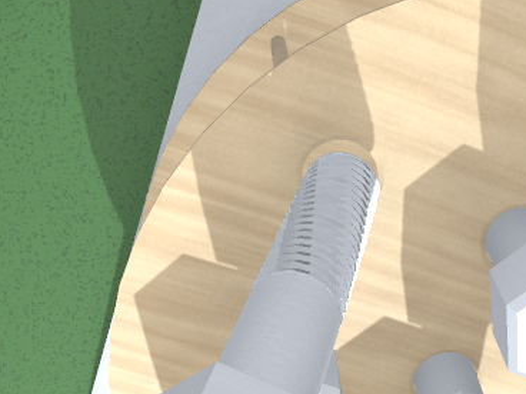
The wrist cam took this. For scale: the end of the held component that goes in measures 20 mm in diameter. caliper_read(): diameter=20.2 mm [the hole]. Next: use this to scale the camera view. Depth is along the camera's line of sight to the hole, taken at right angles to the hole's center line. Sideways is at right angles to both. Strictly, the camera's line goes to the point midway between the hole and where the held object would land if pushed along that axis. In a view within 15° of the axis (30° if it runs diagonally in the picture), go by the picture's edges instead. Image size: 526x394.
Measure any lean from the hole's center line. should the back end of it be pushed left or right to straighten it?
right

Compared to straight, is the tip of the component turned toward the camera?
Yes

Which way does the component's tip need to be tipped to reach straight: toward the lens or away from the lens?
Away from the lens, by 2°.

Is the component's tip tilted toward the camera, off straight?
Yes.
